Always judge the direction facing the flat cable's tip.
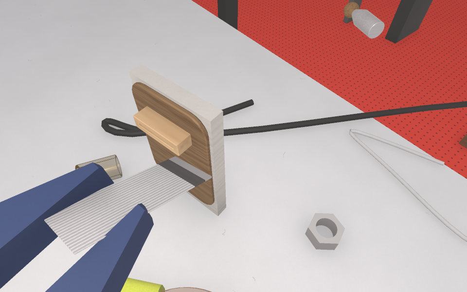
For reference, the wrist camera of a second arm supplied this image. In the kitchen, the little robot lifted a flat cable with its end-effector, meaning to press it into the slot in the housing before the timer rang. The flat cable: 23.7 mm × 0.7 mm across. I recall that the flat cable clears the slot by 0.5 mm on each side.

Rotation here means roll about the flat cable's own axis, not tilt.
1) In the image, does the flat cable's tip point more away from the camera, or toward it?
away
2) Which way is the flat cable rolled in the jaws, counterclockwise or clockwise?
clockwise
